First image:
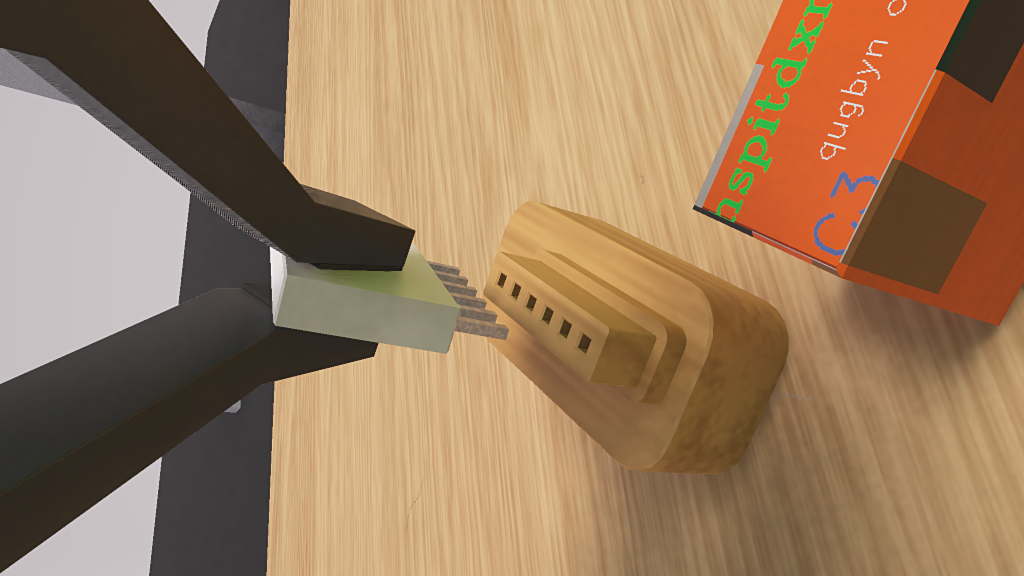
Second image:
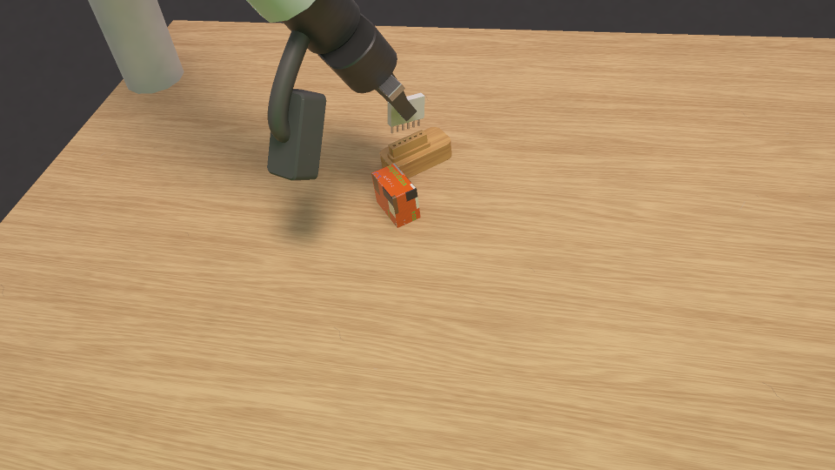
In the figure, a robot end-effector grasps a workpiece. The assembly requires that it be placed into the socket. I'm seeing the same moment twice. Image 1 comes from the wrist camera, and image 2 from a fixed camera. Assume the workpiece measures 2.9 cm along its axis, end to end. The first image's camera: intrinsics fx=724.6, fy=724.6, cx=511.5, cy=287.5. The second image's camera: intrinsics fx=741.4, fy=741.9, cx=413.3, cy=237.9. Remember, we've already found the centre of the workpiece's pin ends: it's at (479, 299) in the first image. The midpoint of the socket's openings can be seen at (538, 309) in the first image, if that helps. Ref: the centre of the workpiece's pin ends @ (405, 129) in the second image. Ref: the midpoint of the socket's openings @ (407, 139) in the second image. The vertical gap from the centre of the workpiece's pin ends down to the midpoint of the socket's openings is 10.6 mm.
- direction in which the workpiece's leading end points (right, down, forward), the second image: [-0.02, 0.78, 0.62]
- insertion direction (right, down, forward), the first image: [0.83, 0.17, 0.54]

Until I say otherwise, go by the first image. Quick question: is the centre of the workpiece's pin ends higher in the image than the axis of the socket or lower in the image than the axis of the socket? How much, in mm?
0.3 mm lower

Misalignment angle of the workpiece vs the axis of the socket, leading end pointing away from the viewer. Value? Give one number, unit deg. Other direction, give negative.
-10

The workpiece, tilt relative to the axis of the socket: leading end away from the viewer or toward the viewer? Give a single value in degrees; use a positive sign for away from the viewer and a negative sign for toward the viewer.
-10
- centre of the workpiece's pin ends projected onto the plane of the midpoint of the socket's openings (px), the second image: (407, 139)
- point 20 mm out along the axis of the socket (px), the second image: (404, 120)

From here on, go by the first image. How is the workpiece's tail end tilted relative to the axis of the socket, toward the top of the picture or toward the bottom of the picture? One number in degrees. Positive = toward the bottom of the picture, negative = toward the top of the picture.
-1

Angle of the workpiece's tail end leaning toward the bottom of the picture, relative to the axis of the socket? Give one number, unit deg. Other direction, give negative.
-1
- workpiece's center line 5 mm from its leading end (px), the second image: (405, 124)
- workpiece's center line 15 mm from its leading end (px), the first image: (378, 279)
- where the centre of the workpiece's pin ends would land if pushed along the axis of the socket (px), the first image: (538, 310)
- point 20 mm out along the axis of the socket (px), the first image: (420, 286)
